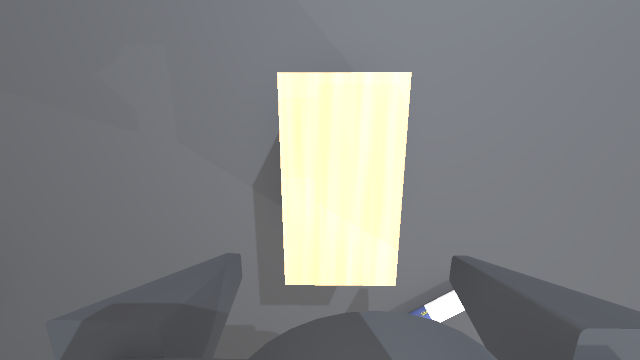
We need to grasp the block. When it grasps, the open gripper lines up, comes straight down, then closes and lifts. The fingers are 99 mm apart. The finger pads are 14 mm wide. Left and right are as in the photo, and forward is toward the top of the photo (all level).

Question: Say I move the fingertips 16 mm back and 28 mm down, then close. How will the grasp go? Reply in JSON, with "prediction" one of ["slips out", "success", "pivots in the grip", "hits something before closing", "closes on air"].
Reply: {"prediction": "success"}

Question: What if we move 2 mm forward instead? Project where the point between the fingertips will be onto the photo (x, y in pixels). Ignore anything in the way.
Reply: [345, 263]

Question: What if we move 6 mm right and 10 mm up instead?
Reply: [361, 279]

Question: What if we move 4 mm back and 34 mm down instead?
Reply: [340, 242]

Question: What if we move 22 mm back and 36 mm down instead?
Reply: [340, 266]

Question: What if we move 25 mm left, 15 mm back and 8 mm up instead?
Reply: [292, 304]

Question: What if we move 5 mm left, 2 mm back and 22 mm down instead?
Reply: [332, 248]

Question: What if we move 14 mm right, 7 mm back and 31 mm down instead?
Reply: [365, 249]

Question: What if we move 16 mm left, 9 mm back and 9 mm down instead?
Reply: [312, 272]
